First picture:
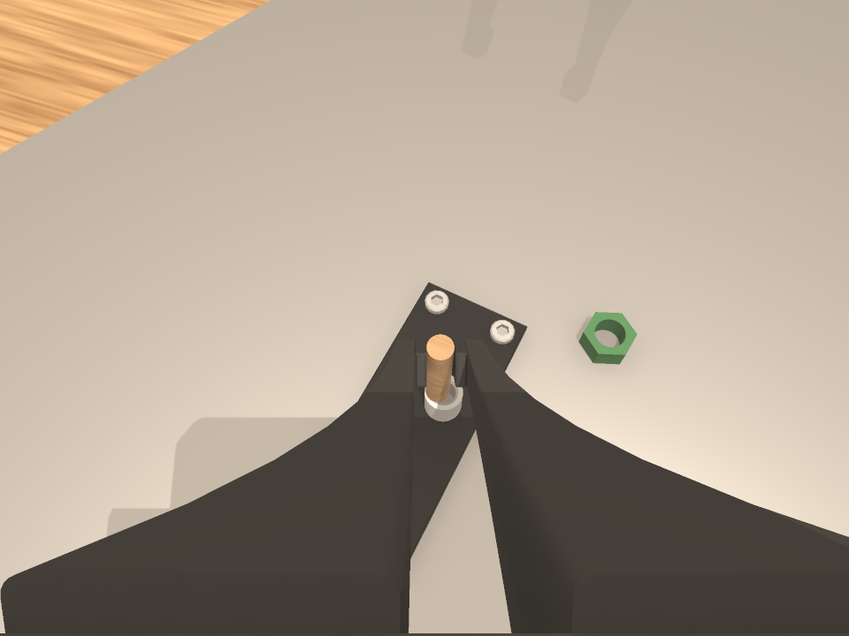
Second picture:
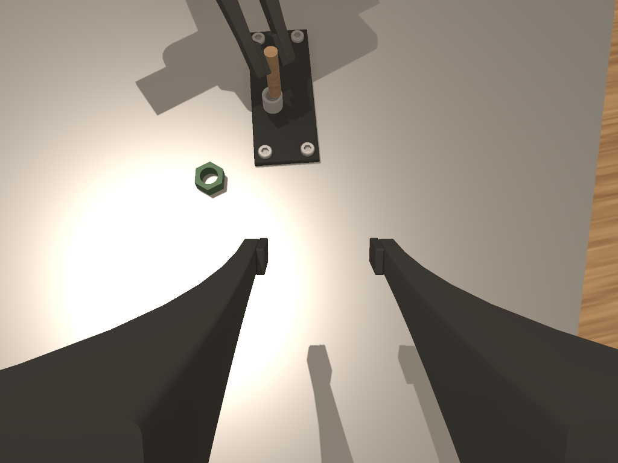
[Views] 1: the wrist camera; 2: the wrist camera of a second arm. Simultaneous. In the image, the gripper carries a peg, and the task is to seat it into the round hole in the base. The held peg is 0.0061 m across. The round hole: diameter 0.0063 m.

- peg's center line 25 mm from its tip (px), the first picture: (439, 355)
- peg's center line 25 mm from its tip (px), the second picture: (271, 58)
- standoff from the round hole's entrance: 0.3 mm
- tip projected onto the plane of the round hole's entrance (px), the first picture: (437, 391)
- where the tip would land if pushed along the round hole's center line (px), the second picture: (275, 93)
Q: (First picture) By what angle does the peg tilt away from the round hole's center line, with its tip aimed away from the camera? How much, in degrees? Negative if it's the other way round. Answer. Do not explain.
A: 2
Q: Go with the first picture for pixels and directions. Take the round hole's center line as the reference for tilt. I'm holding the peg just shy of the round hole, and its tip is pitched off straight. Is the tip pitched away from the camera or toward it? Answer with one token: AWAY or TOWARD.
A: AWAY
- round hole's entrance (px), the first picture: (443, 391)
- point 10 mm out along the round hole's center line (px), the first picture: (444, 377)
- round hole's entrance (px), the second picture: (272, 94)
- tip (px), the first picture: (437, 390)
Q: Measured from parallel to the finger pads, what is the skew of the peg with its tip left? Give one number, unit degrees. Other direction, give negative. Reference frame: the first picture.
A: 0
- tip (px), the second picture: (275, 93)
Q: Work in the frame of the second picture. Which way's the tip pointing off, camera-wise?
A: Toward the camera.
